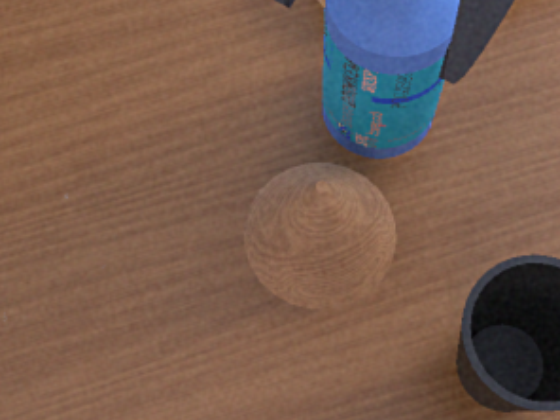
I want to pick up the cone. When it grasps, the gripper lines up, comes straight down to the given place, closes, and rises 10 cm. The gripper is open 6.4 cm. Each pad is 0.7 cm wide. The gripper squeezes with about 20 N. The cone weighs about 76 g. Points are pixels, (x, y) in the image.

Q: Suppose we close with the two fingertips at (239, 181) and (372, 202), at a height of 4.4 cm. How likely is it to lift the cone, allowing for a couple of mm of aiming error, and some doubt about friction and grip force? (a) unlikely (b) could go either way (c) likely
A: b
